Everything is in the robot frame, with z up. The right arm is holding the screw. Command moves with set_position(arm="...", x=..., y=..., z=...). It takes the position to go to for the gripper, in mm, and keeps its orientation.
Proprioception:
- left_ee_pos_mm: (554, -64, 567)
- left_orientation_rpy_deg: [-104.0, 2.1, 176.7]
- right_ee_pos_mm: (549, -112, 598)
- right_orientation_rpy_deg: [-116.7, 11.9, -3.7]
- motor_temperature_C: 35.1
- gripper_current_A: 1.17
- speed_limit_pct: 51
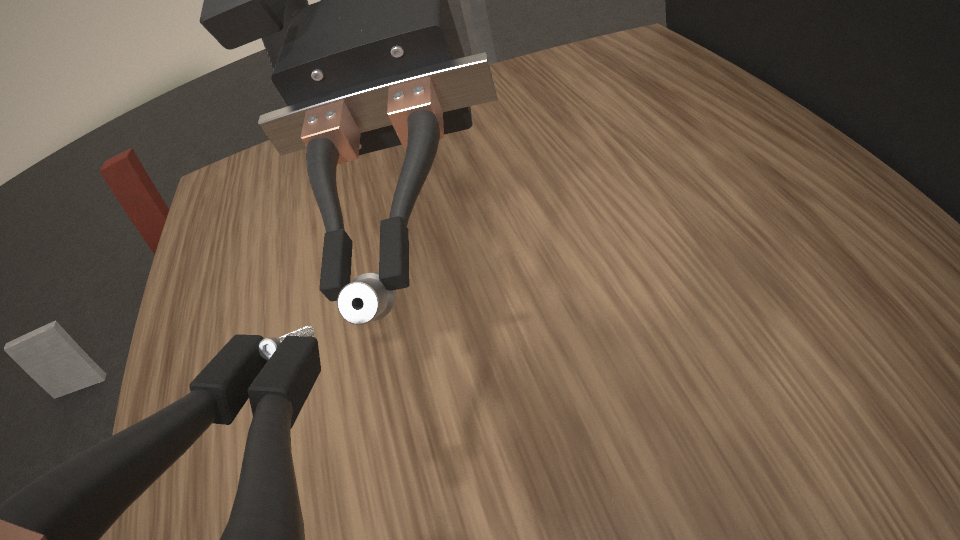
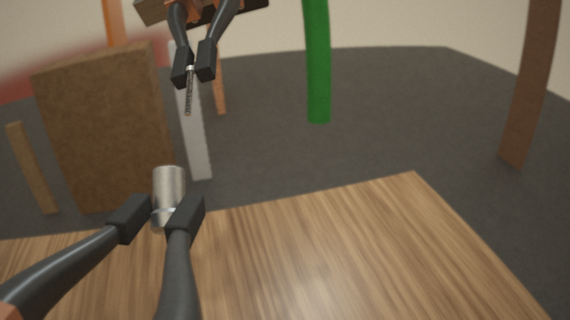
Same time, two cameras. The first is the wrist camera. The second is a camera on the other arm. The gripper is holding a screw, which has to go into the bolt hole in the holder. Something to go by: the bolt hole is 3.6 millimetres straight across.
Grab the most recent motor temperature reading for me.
35.1 C
